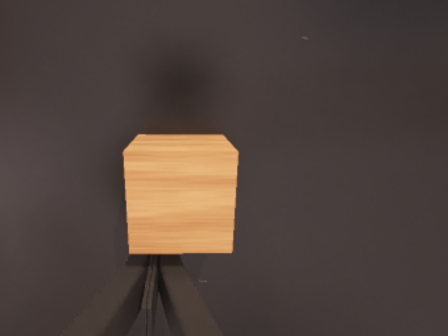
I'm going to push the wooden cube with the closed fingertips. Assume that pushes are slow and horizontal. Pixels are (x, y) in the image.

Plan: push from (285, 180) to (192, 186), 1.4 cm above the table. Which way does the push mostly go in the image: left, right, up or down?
left

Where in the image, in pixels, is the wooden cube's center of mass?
(180, 188)

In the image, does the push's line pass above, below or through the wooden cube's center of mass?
Through it

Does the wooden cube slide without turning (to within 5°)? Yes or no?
Yes
